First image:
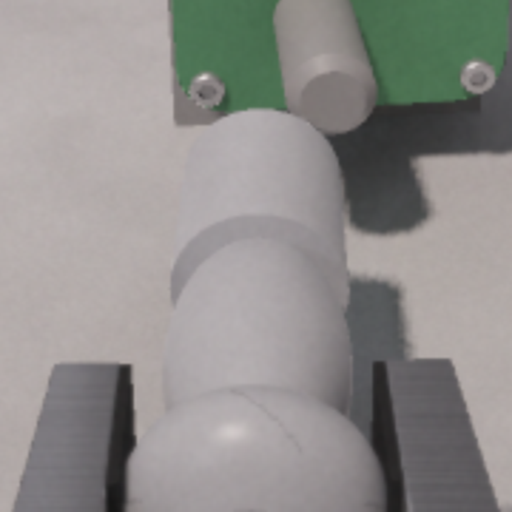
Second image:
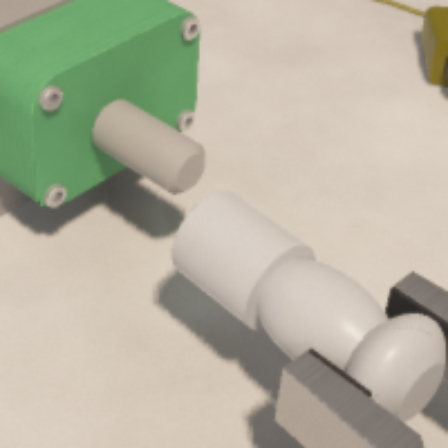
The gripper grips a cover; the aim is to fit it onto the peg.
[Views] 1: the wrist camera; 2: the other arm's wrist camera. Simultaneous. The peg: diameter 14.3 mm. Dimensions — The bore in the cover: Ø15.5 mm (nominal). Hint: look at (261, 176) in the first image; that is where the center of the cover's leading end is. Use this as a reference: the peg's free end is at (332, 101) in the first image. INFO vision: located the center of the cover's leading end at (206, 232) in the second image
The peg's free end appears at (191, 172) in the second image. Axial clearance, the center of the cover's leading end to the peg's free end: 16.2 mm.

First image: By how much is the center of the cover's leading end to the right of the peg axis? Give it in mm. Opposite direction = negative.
-12.2
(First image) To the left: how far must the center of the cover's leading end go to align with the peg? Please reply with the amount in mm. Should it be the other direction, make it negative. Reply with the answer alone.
-12.2
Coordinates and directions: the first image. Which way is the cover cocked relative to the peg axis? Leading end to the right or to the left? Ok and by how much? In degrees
right, 4°
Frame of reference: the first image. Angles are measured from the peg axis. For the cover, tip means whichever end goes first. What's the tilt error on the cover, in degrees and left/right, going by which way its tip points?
4° right
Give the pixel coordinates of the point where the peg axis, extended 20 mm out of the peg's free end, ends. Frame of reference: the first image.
(349, 174)
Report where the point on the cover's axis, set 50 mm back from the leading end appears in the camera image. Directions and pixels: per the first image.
(255, 452)
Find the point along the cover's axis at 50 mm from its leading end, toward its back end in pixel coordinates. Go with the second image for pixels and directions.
(369, 353)
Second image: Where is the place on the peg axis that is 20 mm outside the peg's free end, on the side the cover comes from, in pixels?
(252, 209)
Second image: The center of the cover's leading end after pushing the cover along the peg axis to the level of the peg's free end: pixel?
(156, 200)
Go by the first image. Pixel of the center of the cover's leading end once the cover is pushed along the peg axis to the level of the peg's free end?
(255, 116)
